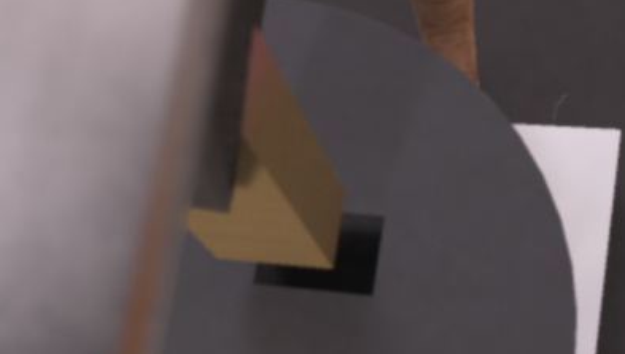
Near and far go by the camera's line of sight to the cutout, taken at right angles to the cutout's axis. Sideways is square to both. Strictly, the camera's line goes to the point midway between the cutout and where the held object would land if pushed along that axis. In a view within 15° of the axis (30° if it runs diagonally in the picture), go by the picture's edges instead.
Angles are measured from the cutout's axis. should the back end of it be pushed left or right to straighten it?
right
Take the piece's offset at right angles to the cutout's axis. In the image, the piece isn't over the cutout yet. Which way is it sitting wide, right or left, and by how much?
Left, 3.1 mm
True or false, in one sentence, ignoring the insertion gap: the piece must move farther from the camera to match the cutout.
False, it must not move farther from the camera.
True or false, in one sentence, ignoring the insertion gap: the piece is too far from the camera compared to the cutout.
True, it is too far from the camera.
